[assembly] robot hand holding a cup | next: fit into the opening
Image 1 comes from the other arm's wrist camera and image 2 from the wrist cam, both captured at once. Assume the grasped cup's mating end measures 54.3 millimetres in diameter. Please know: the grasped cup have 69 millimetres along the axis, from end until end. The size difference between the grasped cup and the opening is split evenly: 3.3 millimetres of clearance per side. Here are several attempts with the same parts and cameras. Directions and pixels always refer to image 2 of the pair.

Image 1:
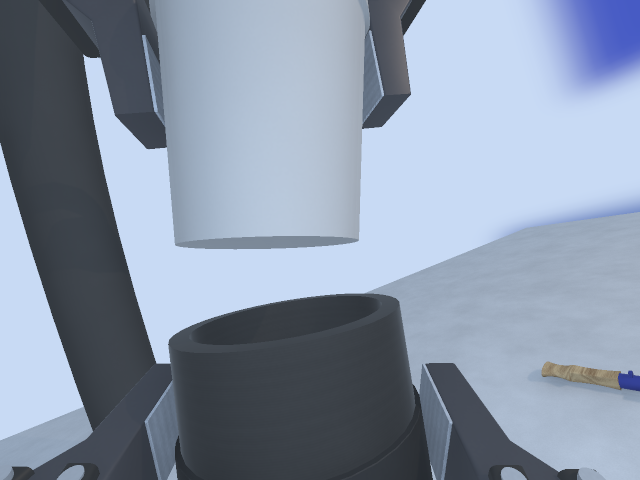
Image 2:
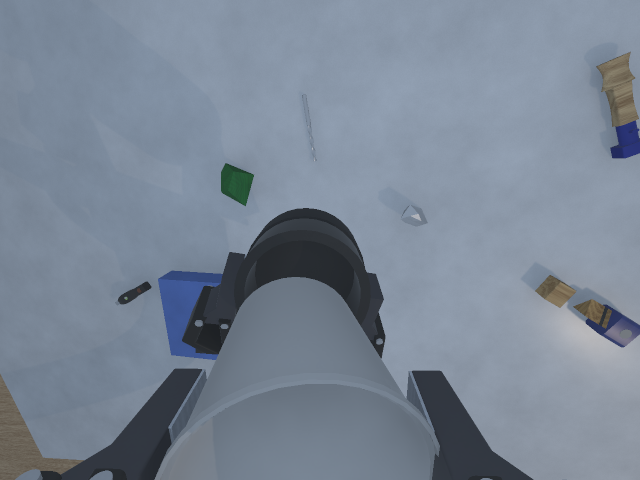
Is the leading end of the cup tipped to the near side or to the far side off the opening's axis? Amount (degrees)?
far side, 1 degree
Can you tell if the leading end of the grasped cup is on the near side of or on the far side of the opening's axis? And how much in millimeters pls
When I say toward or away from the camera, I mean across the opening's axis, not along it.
far side, 6.8 mm
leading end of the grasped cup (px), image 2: (294, 332)
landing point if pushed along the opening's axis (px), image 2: (297, 307)

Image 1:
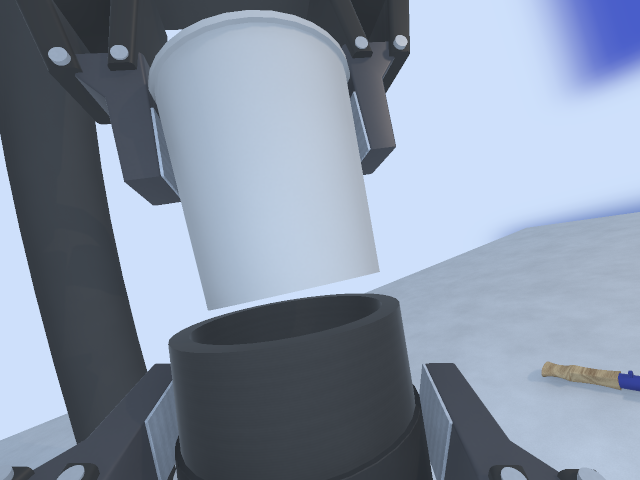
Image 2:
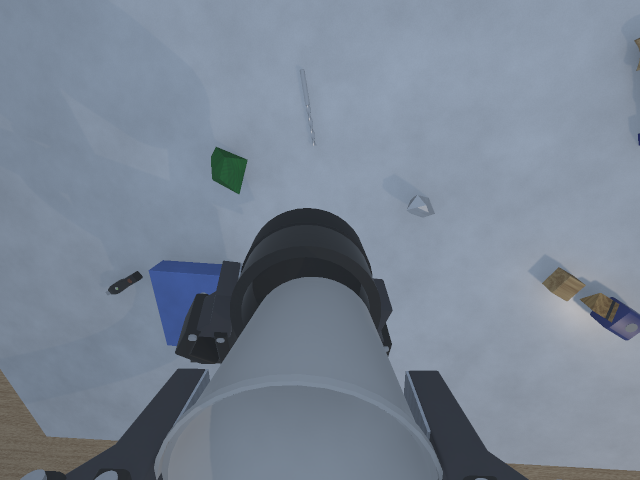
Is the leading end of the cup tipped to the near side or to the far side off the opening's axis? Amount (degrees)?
far side, 6 degrees
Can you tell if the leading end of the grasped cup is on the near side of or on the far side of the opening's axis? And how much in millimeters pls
far side, 3.5 mm
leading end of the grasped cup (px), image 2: (313, 332)
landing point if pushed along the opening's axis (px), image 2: (313, 321)

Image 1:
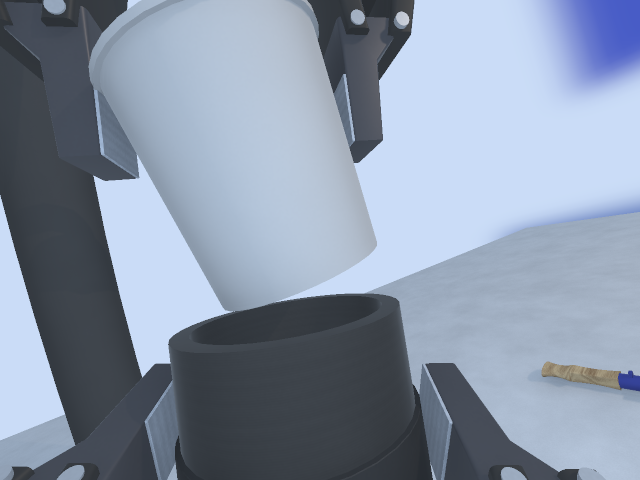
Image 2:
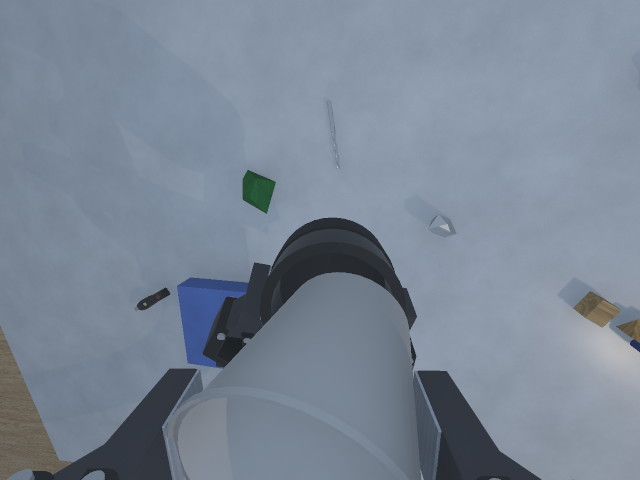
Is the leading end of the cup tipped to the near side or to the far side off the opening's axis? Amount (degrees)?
near side, 6 degrees
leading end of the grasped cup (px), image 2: (345, 327)
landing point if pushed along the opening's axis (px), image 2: (344, 312)
